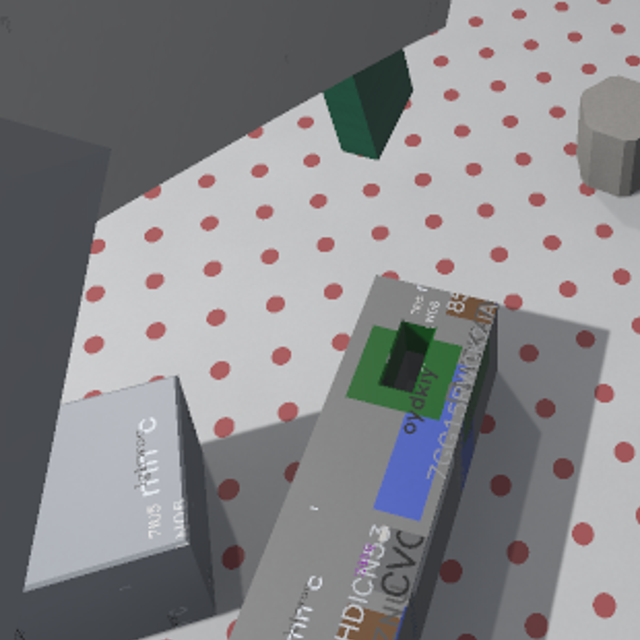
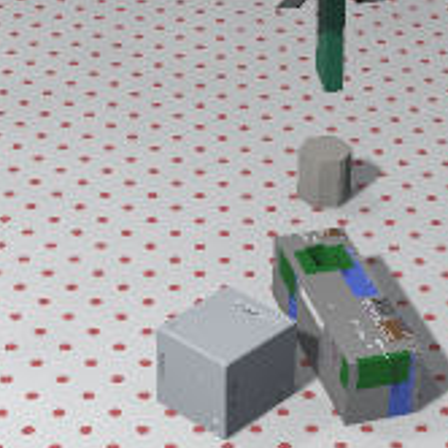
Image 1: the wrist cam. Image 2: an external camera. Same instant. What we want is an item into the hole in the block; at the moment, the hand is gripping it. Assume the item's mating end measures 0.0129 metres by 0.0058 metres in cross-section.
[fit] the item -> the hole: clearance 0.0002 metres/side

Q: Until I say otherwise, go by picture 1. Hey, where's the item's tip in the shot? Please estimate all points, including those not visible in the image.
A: (378, 120)
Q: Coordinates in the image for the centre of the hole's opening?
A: (408, 354)
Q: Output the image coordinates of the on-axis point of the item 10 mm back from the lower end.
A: (366, 78)
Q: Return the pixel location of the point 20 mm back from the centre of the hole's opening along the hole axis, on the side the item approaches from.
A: (403, 292)
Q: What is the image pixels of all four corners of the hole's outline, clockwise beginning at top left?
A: (404, 320), (434, 327), (412, 391), (380, 383)
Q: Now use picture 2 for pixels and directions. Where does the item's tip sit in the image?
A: (329, 80)
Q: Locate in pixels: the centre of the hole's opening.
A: (319, 254)
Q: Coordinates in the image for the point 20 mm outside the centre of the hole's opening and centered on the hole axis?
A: (322, 204)
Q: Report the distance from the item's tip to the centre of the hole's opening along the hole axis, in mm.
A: 68
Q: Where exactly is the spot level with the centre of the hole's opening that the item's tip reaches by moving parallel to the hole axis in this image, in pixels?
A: (320, 258)
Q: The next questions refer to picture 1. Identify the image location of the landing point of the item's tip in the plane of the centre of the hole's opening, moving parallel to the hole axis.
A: (400, 366)
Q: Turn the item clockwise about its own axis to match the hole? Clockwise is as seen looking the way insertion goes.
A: No
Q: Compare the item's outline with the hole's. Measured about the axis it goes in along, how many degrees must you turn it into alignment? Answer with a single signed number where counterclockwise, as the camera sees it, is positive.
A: +5 degrees
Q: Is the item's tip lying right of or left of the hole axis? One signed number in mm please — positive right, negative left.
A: -2
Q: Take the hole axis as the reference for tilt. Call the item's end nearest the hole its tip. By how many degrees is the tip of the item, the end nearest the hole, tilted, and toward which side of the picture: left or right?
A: 7° to the right
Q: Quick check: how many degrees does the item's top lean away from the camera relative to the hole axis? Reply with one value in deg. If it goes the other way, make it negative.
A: -5
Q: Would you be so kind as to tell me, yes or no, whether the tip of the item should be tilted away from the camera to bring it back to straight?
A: No
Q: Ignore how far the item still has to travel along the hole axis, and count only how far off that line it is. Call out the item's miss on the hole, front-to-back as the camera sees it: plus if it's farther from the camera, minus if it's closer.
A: -2 mm
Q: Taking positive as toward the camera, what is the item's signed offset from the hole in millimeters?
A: +2 mm
